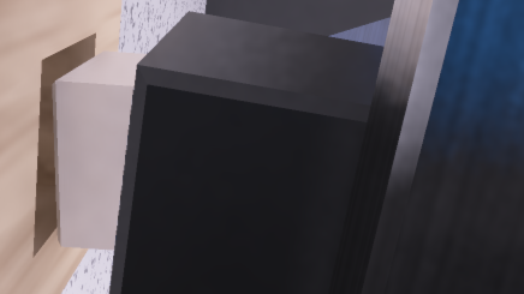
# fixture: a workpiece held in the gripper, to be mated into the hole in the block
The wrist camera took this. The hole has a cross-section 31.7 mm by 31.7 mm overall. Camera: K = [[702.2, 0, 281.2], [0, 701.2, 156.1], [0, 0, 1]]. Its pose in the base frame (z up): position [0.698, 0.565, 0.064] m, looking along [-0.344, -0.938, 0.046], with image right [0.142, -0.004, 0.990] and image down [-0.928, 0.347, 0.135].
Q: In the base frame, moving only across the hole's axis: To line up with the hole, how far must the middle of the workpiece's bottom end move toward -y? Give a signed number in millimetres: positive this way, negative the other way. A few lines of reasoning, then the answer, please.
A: Move toward the bottom of the picture ≈ -0.7 mm, along [-0.93, 0.36, 0.00]
Move away from the viewer ≈ -2.8 mm, along [-0.36, -0.93, 0.00]
y: -0.7 × 0.36 + -2.8 × -0.93 = 2.4 mm
Answer: -2.4

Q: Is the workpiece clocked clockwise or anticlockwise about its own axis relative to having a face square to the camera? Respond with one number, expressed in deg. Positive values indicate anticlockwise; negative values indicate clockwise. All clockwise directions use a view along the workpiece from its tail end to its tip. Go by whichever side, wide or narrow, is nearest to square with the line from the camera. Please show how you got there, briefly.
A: Across its tip, its midline runs from [77, 68] to [80, 209]
Square to the camera, that would run from [84, 67] to [74, 214]
So it's rolled about 18° anticlockwise
Answer: 18

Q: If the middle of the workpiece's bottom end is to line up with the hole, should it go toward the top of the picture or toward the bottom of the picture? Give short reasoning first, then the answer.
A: Tip at [79, 141], hole at [67, 135]
Gap along the axis ≈ 1.5 mm
Pushed straight in, it lands at [70, 140]
Its miss has a component of 4.1 px toward the bottom of the picture
Scale that way ≈ 5.72 px/mm
Offset = 4.1 / 5.72 = 0.7 mm
Answer: up

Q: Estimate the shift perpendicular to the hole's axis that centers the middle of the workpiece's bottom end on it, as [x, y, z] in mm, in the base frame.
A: [1.7, 2.3, 0.0]

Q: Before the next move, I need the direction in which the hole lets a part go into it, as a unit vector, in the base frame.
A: [0.00, 0.00, -1.00]

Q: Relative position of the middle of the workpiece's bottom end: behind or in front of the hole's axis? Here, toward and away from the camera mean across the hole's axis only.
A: behind

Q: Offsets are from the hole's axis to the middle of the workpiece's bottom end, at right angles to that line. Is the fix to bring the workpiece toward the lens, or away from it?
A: Toward the lens, 2.8 mm.

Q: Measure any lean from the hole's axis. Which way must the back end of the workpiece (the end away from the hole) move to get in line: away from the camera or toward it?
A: Away from the camera

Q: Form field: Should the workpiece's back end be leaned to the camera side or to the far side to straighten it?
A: The back end should be leaned 3° to the far side.

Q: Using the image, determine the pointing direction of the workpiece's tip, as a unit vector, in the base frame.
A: [-0.08, -0.02, -1.00]
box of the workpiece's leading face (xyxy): [52, 55, 100, 239]
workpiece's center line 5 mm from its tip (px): [107, 143]
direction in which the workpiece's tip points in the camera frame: [-1.00, -0.07, 0.00]
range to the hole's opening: 12.7 cm
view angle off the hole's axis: 76 degrees
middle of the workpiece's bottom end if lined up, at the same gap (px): [76, 136]
